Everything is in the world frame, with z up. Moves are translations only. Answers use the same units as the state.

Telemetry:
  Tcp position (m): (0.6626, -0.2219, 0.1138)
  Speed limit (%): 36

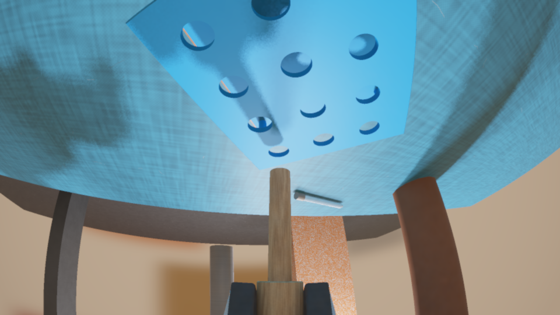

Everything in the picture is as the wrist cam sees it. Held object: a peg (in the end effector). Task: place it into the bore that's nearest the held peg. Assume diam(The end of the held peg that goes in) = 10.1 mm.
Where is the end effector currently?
(0.6626, -0.2219, 0.1138)

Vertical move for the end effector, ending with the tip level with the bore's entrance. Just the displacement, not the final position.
(0.0000, 0.0000, -0.0117)

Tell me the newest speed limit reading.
36%
